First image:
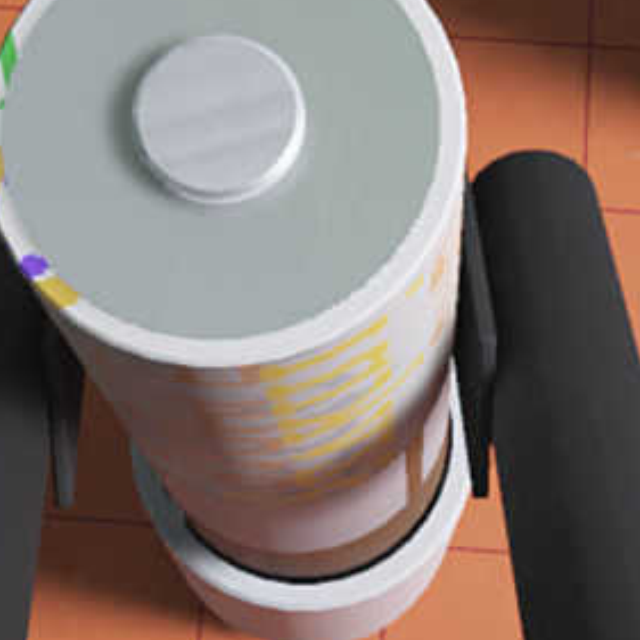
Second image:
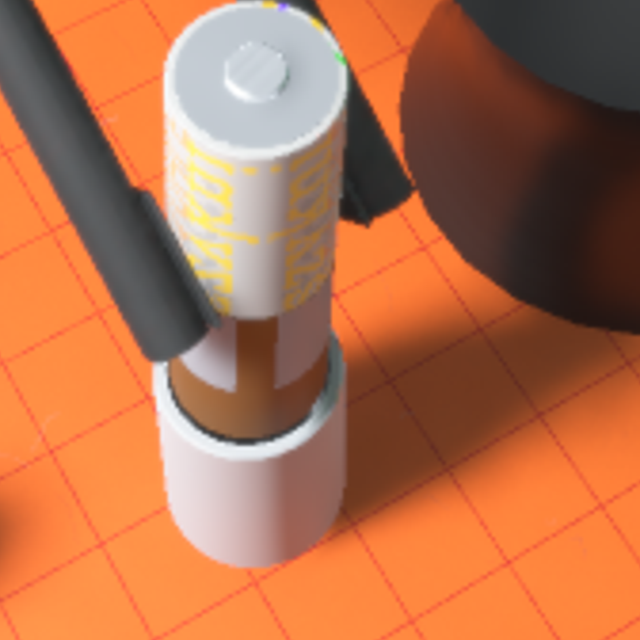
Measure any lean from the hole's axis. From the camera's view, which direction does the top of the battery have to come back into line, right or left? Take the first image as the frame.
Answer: Right
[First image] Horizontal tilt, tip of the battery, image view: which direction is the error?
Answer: Right
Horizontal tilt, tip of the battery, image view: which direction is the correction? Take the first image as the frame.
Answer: Left
